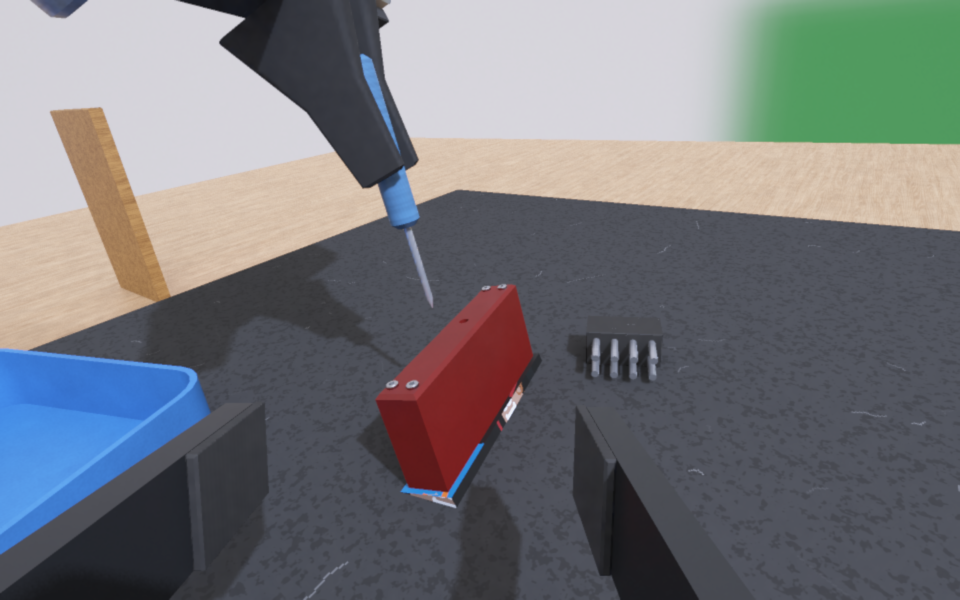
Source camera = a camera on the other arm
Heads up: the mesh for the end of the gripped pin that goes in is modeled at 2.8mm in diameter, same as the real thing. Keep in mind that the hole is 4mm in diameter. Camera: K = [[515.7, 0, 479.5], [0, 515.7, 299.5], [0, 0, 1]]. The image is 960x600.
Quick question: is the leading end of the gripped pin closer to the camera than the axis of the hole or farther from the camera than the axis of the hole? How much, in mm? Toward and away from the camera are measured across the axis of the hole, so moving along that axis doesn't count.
Closer, 3 mm

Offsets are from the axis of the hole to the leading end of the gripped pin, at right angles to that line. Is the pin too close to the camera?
Yes.

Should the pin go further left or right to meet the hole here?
right

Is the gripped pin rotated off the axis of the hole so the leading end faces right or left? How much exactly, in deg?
0.0°

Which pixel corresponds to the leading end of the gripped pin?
[432, 307]

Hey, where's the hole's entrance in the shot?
[463, 321]

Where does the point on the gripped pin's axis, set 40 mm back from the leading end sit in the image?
[400, 207]

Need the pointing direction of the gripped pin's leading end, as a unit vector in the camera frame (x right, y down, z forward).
[0.25, 0.91, 0.34]

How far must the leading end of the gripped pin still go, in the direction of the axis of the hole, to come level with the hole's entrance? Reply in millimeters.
10 mm

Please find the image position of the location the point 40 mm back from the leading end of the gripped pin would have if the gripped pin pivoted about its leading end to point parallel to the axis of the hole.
[400, 207]

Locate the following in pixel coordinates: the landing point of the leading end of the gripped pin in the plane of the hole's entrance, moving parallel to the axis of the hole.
[439, 331]

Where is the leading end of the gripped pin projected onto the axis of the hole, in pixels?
[457, 298]

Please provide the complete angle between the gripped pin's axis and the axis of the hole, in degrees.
0.0°
